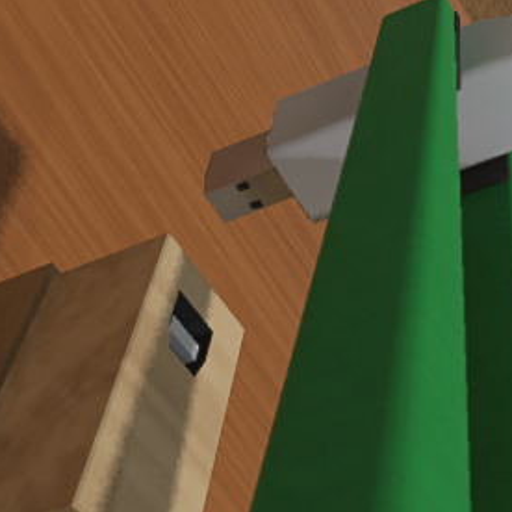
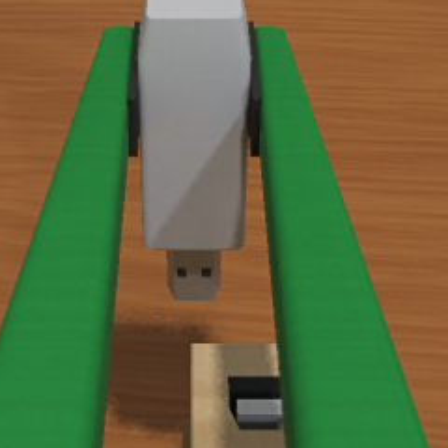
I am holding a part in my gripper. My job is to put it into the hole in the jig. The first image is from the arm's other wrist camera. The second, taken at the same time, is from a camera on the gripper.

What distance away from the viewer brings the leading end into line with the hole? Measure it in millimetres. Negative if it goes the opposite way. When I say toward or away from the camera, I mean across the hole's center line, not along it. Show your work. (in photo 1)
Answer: Photo 1: leading end at (219, 190), hole at (189, 335)
Photo 2: leading end at (194, 281), hole at (260, 402)
Let g be the gap along the axis, d the offset away from photo 1's camera, and s the offset downward in photo 1
s ≈ -16.5 mm
In photo 1 it looks 8.0 mm out along the axis: 0.85 g + 0.53 d + 0.03 s = 8.0
In photo 2 it looks -10.6 mm across the axis (right is positive): 0.54 d + 0.84 s = -10.6
Solving: g = 6.2 mm, d = 6.0 mm
Answer: -6.0
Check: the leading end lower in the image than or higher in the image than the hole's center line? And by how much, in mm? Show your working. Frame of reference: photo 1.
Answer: Leading end at (219, 190), hole at (189, 335)
Gap along the axis ≈ 6.2 mm
Pushed straight in, it lands at (181, 205)
Its miss has a component of 125.7 px toward the top of the picture
Scale that way ≈ 7.63 px/mm
Offset = 125.7 / 7.63 = 16.5 mm
Answer: 16.5 mm higher
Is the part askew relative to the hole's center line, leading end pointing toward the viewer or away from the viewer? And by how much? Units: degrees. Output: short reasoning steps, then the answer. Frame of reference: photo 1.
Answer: Leading end at (219, 190)
30 mm back along its center line: (410, 117)
If it were straight, that would be at (410, 117)
The difference has a component of 0.1 px away from the viewer
At about 2.26 px/mm, that's 0.1 / 2.26 = 0.0 mm
Its tail end leans asin(0.0 / 30) = 0° that way
Answer: 0 degrees
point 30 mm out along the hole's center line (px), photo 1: (393, 263)
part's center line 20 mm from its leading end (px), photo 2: (194, 176)
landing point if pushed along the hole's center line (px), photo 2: (194, 311)
